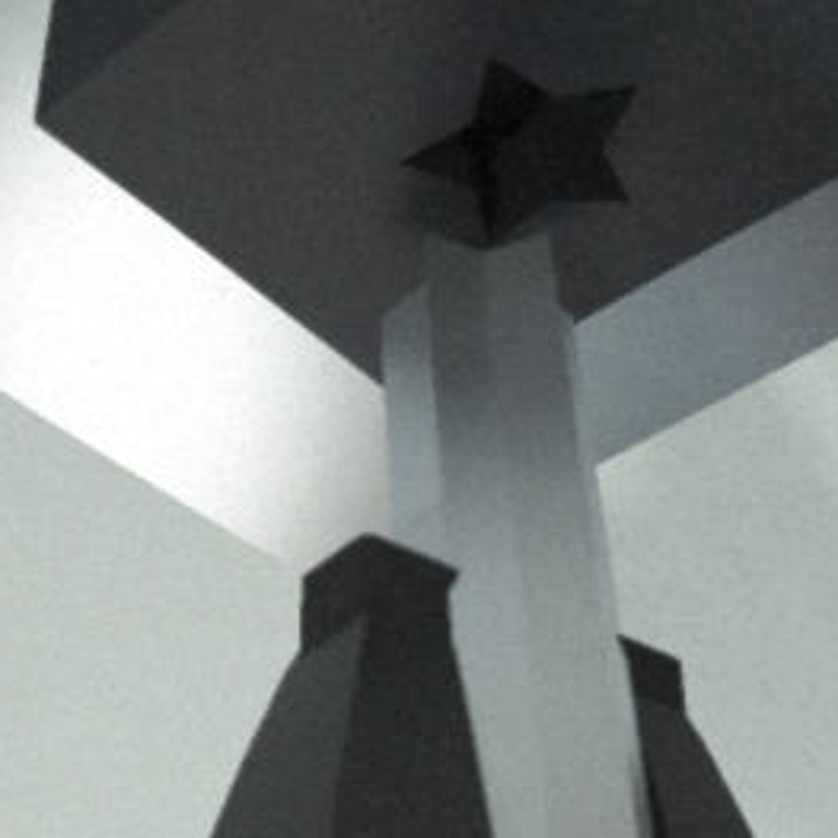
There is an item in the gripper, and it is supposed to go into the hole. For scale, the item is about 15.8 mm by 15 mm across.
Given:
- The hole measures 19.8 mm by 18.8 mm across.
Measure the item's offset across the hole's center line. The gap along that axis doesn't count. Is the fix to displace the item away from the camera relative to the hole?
No
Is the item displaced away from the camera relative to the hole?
Yes
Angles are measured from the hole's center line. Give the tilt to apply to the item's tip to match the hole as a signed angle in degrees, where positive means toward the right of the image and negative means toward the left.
-2.0°
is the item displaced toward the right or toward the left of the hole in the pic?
toward the left
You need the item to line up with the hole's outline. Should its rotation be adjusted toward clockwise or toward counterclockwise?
It should be adjusted toward clockwise.
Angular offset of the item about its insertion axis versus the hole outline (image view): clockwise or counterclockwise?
counterclockwise
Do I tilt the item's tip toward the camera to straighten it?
Yes.
